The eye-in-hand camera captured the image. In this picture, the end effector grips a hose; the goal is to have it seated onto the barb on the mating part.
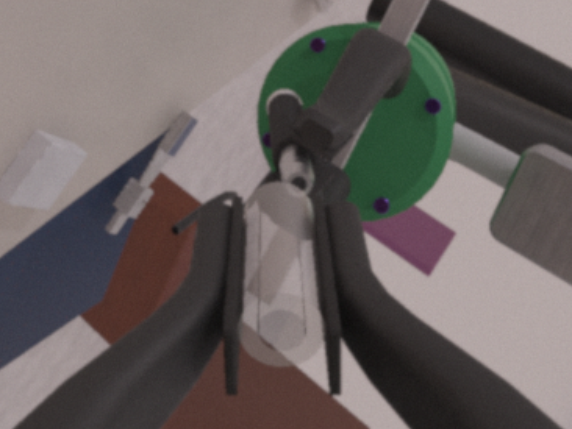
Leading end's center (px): (278, 211)
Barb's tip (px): (298, 184)
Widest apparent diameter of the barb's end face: 26 px
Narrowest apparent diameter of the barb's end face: 25 px
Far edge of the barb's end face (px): (300, 197)
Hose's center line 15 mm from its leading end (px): (279, 265)
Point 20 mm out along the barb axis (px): (307, 229)
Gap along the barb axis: 10.0 mm
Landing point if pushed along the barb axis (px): (276, 190)
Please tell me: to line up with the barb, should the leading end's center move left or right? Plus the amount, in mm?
4.5 mm right
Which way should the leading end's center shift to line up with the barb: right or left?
Right
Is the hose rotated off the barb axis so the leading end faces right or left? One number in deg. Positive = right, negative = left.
2.9
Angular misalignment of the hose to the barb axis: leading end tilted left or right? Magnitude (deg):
2.9° right
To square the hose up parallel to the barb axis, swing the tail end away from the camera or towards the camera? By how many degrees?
9.6° towards
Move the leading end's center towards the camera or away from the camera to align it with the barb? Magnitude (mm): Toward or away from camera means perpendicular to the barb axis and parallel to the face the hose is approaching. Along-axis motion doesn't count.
0.5 mm towards
